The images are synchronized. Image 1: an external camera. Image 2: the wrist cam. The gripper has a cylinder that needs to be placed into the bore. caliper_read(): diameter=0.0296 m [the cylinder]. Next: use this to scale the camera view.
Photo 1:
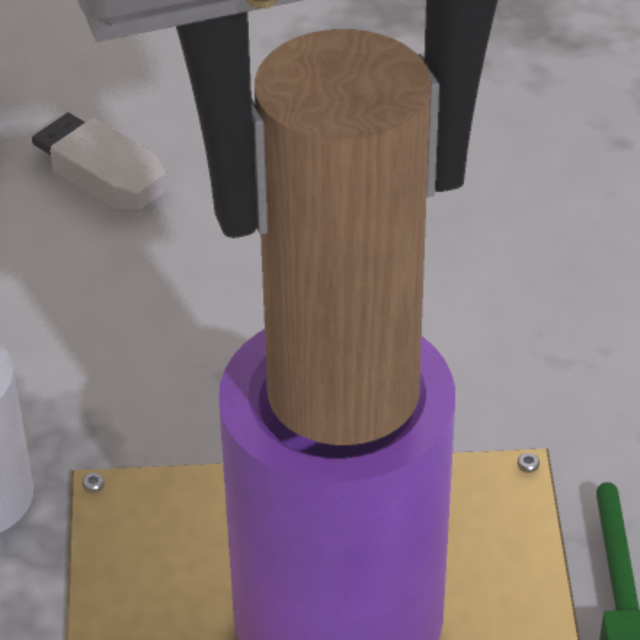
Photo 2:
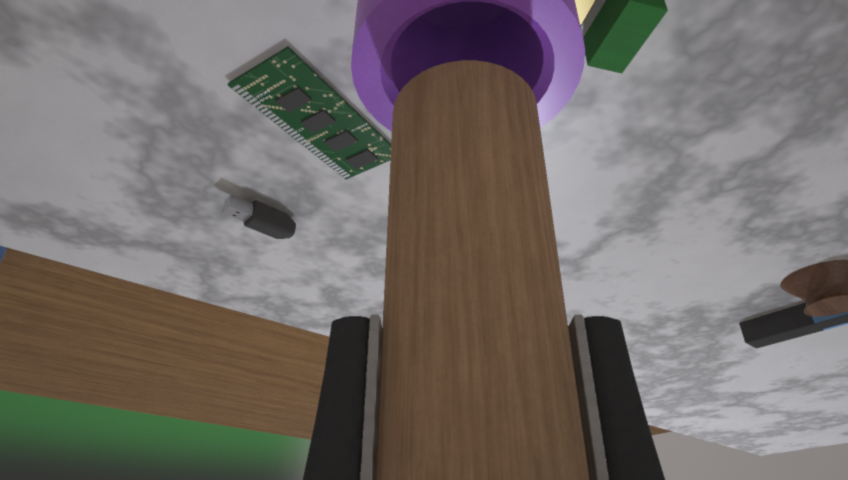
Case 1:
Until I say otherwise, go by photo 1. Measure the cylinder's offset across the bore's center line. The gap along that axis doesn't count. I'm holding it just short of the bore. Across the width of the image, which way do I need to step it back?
To the left.

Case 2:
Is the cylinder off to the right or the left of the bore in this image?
The right

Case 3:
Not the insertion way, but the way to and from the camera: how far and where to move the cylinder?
5.2 mm farther from the camera

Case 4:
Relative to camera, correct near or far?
Far

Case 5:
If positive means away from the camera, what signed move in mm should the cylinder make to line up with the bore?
+5.2 mm
